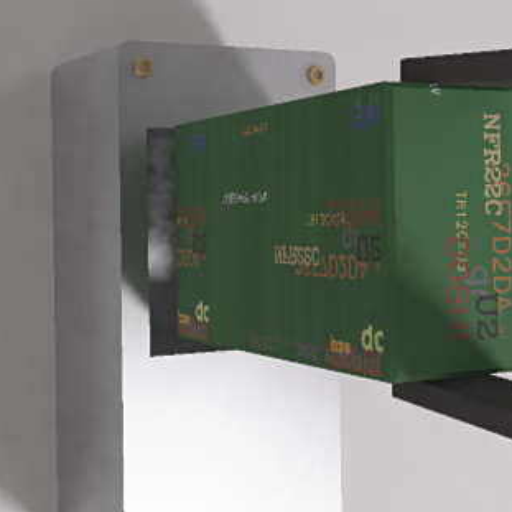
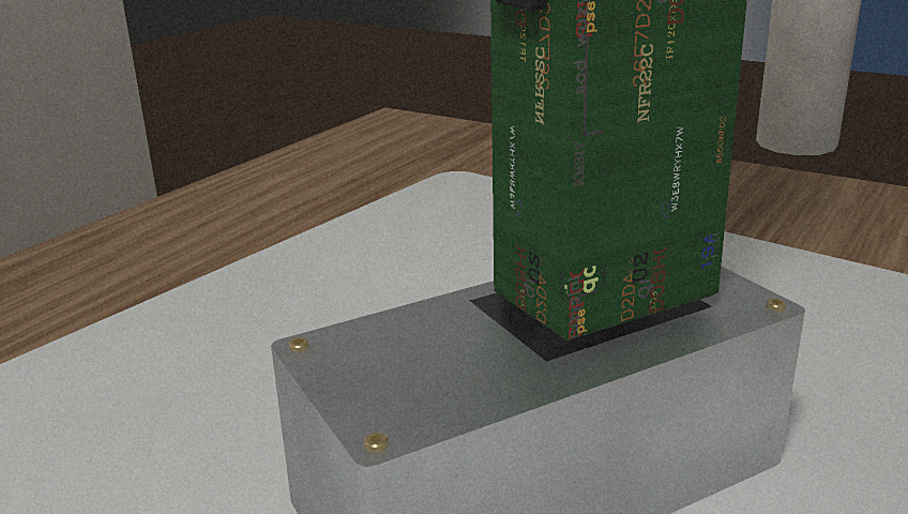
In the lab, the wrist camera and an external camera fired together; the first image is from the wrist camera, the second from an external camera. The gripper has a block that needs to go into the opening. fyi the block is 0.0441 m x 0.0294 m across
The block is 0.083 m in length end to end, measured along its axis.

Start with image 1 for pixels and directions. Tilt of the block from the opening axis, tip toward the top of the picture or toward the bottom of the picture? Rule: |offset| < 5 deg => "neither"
neither

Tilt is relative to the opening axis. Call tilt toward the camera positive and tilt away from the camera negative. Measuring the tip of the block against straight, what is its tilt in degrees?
-2°

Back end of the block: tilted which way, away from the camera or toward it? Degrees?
Toward the camera, 2°

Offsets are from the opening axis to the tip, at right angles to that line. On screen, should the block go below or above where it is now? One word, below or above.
below

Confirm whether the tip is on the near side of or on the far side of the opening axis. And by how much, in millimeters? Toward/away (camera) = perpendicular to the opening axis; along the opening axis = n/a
Far side, 2.9 mm
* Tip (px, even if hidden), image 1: [238, 229]
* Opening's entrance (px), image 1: [219, 240]
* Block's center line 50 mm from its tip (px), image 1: [359, 230]
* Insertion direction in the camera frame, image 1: [-0.47, 0.00, 0.88]
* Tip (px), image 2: [604, 295]
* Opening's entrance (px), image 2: [589, 303]
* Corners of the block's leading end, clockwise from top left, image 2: [499, 294], [636, 258], [712, 295], [566, 340]
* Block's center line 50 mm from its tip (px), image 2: [613, 86]
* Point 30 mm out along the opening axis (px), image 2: [594, 186]
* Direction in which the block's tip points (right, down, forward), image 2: [0.03, 0.92, 0.39]
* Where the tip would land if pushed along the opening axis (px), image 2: [604, 306]
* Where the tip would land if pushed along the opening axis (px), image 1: [231, 229]

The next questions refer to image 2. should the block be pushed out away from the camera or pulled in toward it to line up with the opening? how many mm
pushed out away from the camera, 1.0 mm

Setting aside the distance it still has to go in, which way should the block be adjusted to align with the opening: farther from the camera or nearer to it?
Farther
